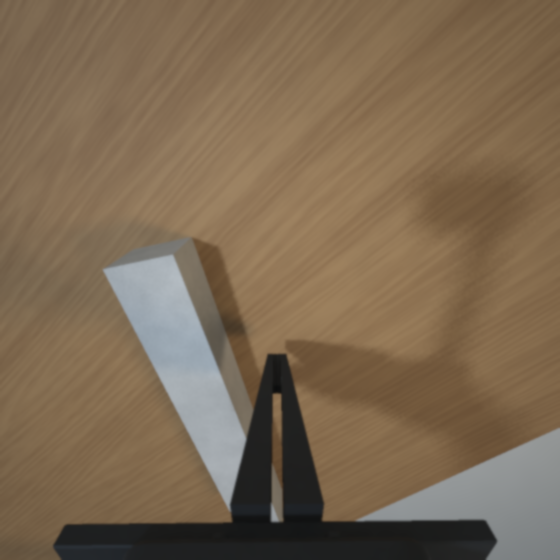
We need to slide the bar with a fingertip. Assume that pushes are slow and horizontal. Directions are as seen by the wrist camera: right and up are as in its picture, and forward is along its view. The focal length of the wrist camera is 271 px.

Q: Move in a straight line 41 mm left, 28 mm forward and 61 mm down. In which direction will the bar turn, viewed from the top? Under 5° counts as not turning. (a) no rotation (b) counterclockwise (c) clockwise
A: a
